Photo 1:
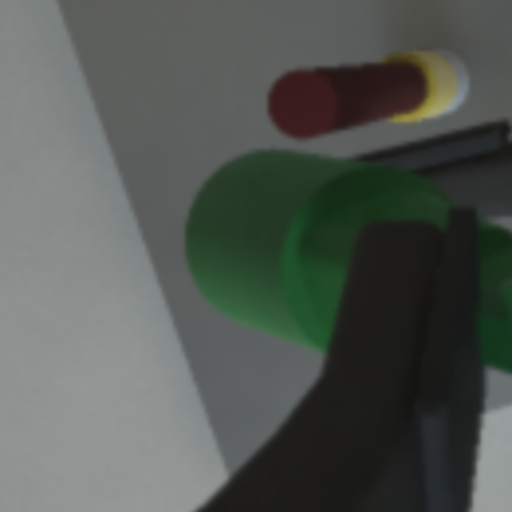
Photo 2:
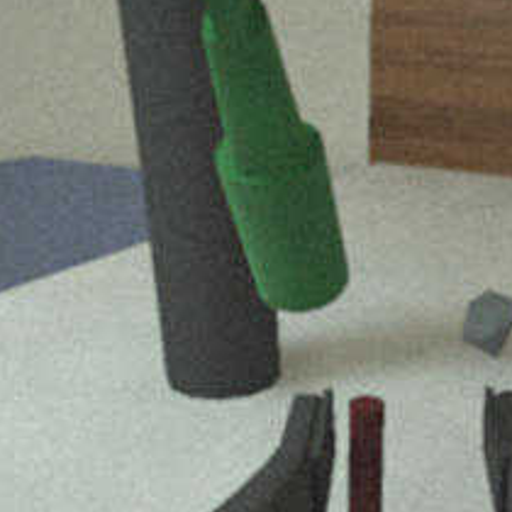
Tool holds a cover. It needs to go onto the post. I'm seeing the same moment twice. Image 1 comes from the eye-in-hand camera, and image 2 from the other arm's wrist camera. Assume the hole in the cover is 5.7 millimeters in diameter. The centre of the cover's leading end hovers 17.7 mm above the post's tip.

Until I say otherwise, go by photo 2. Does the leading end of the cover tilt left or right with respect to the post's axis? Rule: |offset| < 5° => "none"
right
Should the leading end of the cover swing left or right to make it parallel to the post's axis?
left
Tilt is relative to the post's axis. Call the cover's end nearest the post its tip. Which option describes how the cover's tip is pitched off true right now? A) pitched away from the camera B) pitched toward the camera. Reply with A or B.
A
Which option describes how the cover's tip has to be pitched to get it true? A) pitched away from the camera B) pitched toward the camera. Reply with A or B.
B
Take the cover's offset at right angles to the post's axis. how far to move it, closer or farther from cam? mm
closer, 2.2 mm
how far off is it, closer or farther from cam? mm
farther, 2.2 mm
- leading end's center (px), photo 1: (271, 238)
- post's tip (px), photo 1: (302, 104)
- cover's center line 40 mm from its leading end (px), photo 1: (498, 297)
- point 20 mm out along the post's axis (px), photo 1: (253, 112)
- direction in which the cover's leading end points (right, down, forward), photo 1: [-0.48, -0.12, 0.87]
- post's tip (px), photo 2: (366, 402)
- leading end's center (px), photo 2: (304, 280)
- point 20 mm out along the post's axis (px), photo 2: (368, 269)
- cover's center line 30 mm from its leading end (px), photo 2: (250, 79)
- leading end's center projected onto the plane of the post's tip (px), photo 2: (307, 396)
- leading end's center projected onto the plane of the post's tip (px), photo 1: (312, 219)
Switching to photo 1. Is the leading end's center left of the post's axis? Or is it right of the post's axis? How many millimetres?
right, 0.6 mm
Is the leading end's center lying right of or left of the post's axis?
right
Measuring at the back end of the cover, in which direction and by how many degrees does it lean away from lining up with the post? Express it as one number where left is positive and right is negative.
-29°
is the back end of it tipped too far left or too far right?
right
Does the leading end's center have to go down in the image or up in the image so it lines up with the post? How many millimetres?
up, 9.0 mm
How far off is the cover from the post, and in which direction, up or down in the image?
9.0 mm down
